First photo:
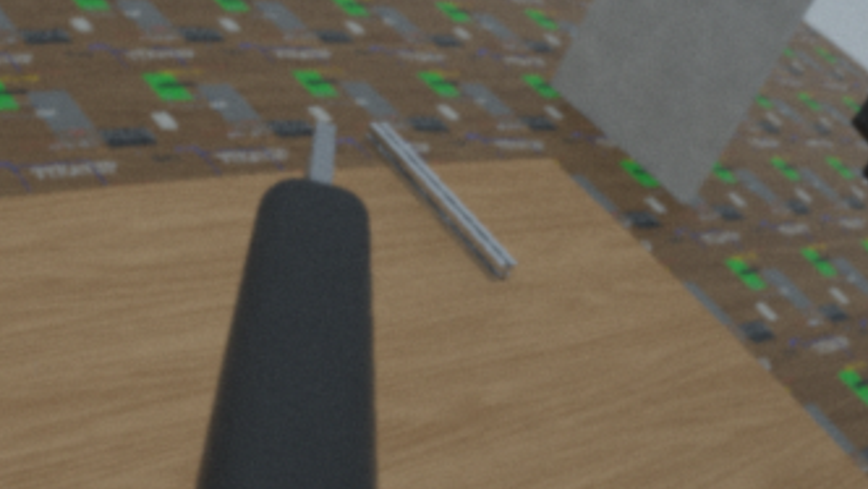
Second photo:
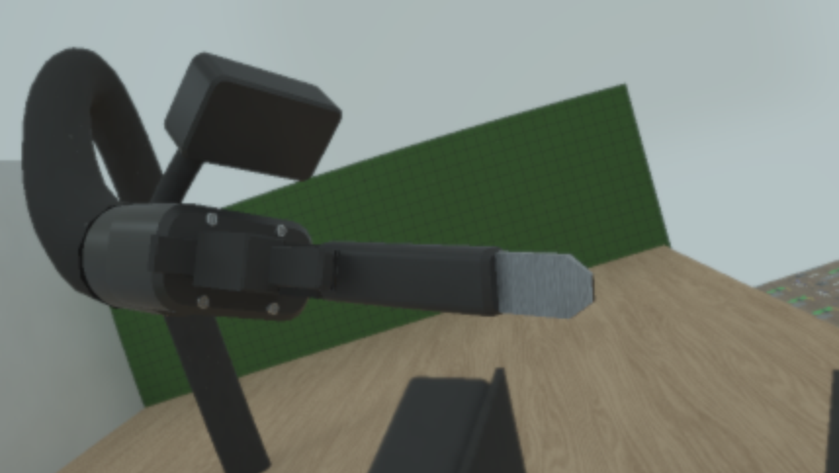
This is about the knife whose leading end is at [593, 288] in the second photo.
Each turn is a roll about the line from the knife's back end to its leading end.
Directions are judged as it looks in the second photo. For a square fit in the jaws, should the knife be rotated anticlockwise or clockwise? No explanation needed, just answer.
clockwise

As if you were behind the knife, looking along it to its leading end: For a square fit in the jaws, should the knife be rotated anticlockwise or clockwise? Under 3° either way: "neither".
anticlockwise

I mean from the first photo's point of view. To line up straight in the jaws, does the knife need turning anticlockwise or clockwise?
anticlockwise
